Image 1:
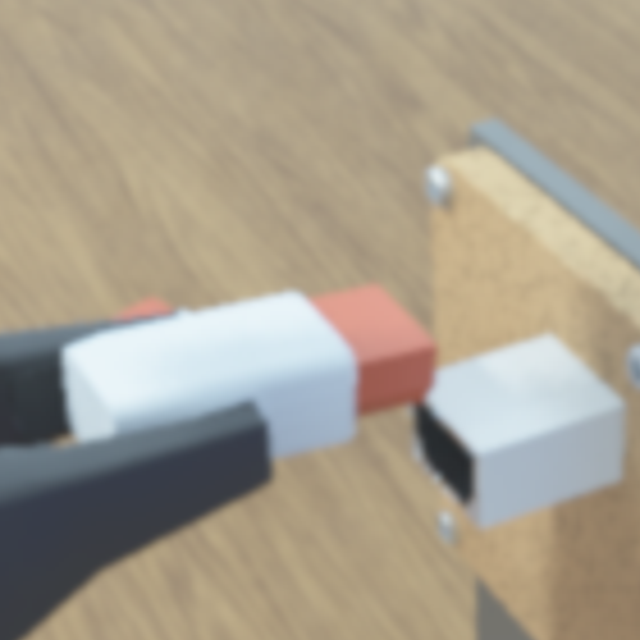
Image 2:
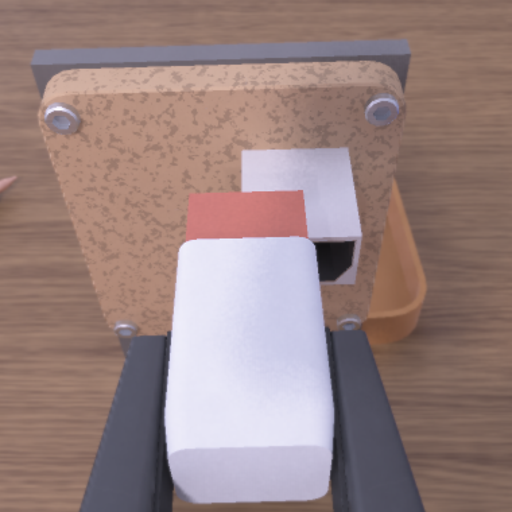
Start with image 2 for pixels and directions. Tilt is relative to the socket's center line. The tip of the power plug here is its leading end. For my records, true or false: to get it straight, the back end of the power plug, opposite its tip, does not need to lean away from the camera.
False
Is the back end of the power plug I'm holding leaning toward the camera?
Yes.
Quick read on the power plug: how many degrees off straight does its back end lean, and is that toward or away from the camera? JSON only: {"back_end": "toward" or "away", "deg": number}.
{"back_end": "toward", "deg": 4}
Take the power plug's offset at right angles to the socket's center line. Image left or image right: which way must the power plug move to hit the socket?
Image right
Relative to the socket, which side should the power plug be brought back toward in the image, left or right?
Right
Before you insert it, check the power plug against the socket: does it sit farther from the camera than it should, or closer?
Closer
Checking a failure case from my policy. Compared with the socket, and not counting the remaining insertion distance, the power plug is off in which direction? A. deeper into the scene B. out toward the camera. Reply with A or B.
B
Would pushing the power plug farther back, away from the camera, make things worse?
No
